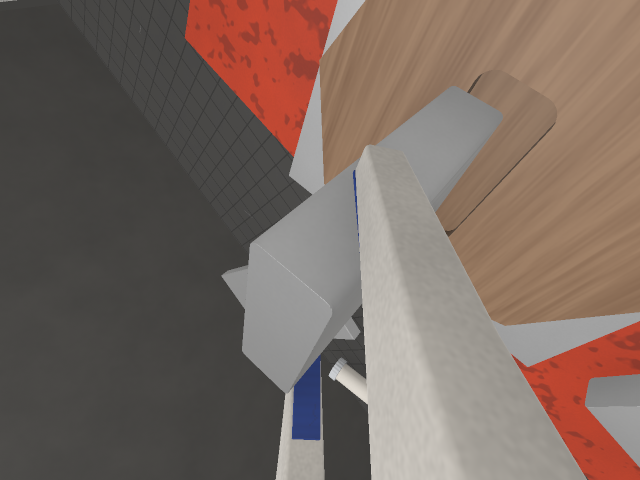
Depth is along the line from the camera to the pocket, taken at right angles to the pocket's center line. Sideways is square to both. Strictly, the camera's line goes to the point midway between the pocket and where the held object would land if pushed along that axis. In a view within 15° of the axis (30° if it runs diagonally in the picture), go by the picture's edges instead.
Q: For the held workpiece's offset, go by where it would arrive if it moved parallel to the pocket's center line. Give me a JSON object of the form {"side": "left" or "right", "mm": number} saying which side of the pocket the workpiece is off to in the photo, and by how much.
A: {"side": "left", "mm": 5.5}

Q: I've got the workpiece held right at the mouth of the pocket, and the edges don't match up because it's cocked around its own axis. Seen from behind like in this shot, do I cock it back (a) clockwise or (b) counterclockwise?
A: a

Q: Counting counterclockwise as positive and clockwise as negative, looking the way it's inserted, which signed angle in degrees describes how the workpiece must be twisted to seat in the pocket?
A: -2°

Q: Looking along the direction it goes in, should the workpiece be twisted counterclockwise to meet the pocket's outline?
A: No.

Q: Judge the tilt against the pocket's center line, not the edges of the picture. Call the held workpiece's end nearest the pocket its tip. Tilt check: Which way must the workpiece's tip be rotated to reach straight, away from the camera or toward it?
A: The tip must be rotated 3° away from the camera.
